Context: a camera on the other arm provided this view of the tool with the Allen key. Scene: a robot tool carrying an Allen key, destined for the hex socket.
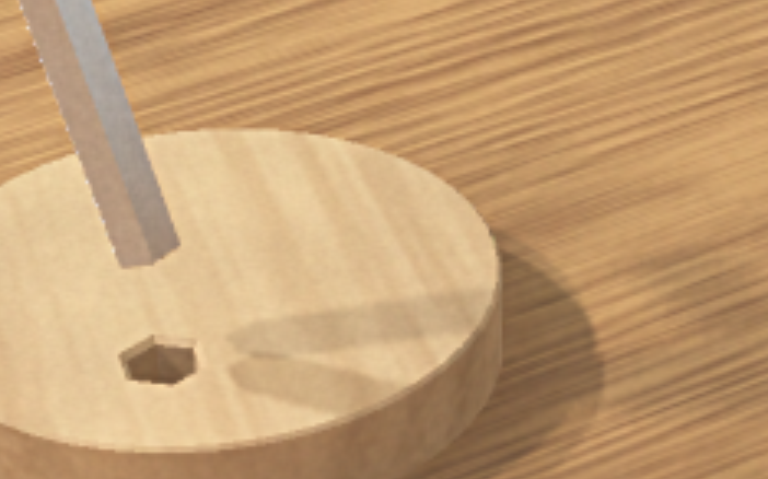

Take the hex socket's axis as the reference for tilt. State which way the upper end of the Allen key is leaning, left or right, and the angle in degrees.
Left, 14 degrees

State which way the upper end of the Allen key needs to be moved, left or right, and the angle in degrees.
Right, 14 degrees

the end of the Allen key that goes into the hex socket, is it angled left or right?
right

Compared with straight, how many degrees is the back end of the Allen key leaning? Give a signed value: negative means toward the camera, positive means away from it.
+9°

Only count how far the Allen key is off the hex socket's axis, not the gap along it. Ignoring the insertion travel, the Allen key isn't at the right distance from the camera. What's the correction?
Bring it closer to the camera.
